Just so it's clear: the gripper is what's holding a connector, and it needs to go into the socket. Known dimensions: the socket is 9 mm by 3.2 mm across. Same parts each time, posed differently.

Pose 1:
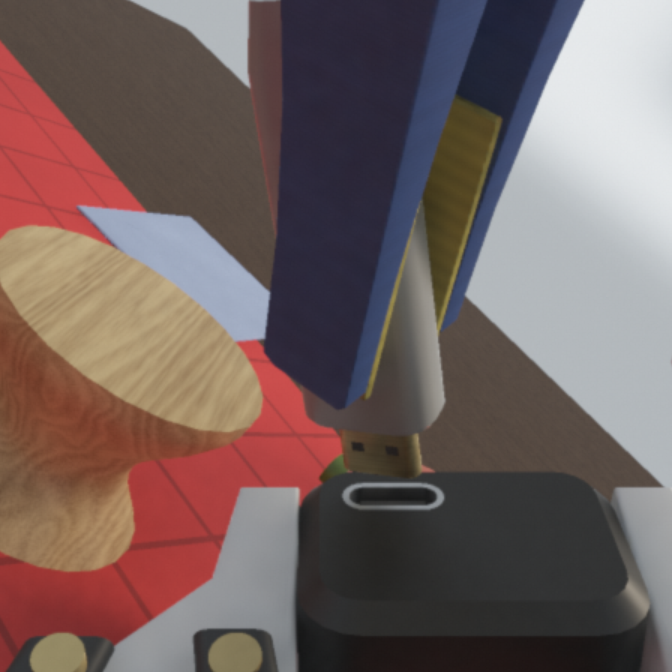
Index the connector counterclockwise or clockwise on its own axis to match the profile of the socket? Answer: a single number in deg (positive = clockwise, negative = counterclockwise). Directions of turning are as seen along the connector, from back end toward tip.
-23
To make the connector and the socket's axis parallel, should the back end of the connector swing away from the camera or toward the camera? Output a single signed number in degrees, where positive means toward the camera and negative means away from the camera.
-1
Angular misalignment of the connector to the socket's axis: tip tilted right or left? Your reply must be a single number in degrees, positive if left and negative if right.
-8
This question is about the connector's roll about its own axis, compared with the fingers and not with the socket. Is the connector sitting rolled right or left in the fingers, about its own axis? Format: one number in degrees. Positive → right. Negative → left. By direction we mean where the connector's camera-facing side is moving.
+16

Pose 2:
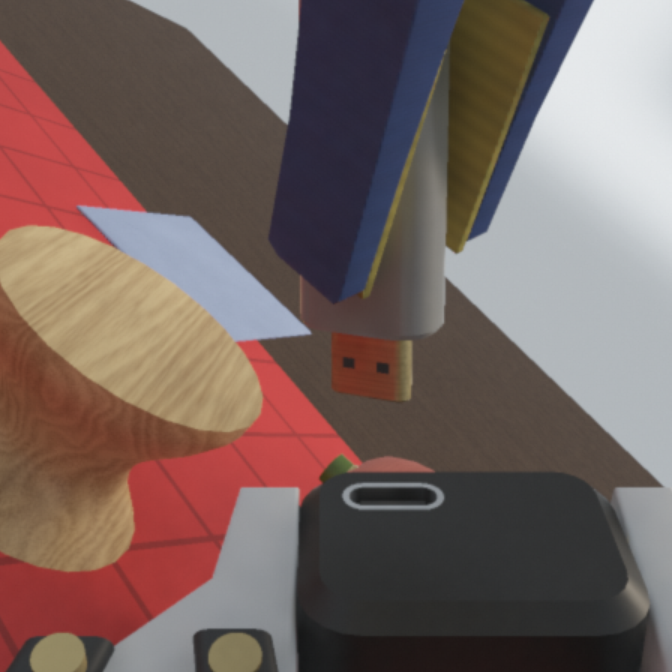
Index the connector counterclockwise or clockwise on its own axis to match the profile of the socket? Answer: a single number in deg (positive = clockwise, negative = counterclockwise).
-28
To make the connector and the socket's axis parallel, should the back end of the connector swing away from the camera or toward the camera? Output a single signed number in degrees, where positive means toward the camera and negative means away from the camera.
+11
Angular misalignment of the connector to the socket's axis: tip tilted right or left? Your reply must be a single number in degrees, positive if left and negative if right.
-1
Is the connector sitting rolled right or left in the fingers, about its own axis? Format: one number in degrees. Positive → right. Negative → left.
+19

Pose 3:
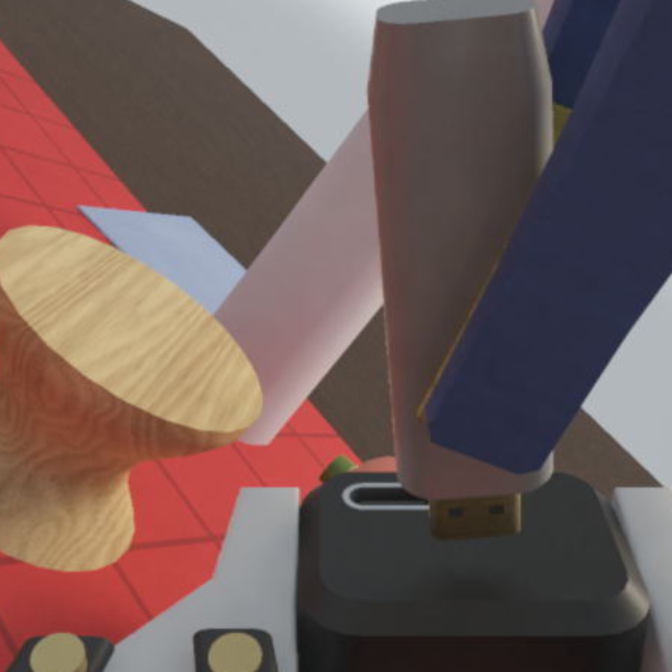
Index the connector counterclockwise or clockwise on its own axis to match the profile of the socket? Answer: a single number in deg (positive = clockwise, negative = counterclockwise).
0
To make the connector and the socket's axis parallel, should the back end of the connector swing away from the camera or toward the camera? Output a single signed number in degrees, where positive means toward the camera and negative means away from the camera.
-4
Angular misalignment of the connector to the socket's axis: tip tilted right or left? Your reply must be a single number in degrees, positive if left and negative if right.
-5
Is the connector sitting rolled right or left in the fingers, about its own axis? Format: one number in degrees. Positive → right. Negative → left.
0

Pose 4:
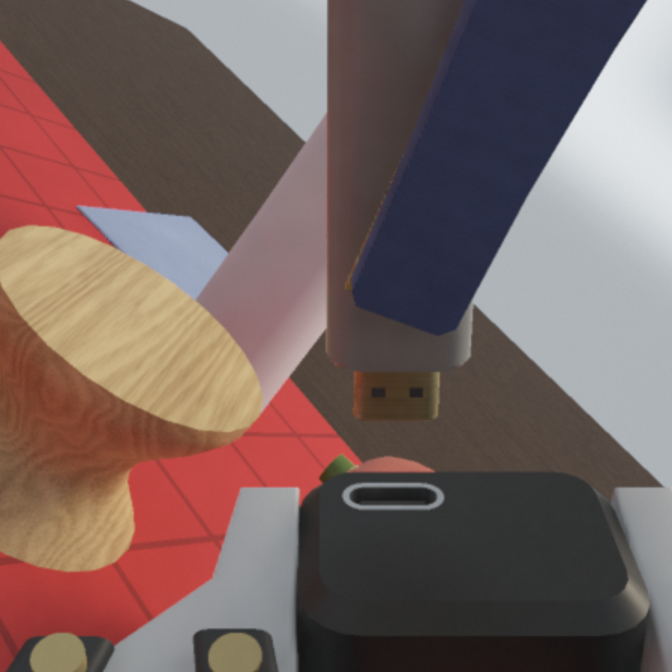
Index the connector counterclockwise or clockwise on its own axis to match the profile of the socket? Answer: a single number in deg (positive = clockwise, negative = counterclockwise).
0
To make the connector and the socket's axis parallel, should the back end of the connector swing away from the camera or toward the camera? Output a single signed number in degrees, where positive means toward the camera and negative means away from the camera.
0
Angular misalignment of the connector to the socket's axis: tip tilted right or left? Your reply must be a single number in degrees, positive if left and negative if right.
0
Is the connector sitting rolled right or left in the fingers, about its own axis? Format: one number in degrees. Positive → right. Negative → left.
0
